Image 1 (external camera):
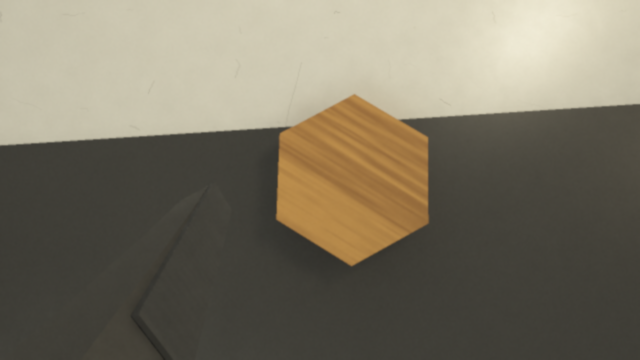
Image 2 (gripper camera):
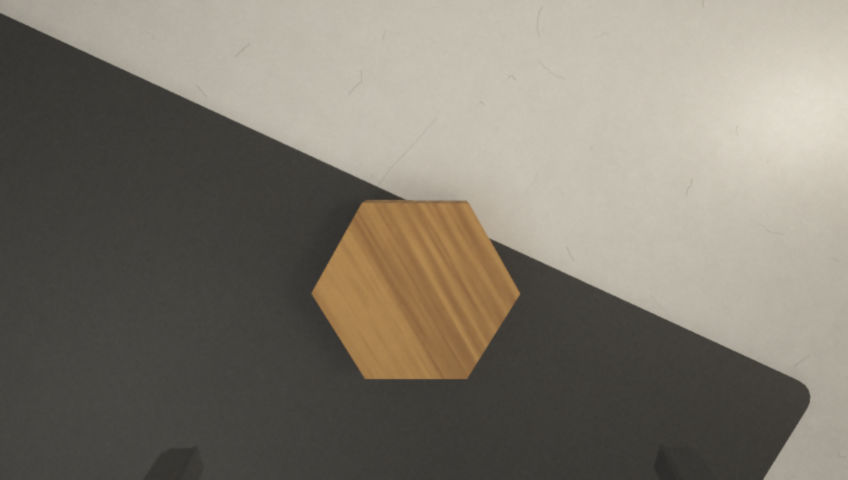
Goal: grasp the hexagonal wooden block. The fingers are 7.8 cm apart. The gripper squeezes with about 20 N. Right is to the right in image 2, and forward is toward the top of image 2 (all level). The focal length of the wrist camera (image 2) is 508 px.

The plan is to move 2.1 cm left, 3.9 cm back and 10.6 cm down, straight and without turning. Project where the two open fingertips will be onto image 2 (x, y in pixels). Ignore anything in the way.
(273, 391) and (473, 390)

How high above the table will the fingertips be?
2.1 cm

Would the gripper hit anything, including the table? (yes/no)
no
